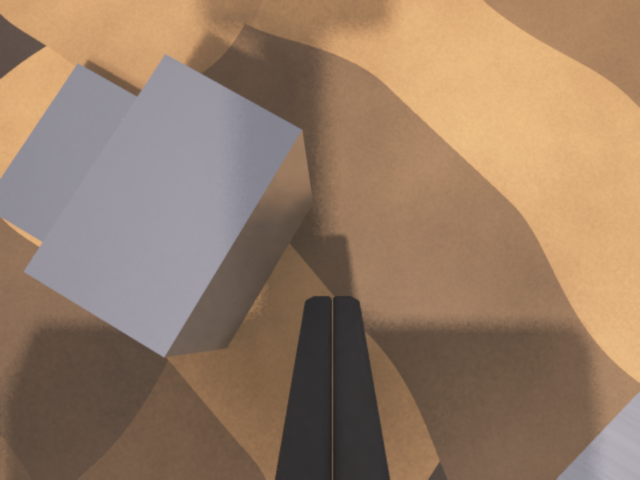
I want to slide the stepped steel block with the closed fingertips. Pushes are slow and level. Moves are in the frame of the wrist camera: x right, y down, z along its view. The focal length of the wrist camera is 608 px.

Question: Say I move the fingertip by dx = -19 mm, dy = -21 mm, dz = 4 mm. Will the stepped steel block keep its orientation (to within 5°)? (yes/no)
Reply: no

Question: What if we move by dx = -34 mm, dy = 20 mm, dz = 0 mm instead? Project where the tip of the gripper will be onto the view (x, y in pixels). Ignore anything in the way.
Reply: (167, 401)

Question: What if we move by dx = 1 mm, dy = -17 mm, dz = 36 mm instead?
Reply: (335, 223)

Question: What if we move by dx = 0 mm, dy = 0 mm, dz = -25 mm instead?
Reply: (335, 320)
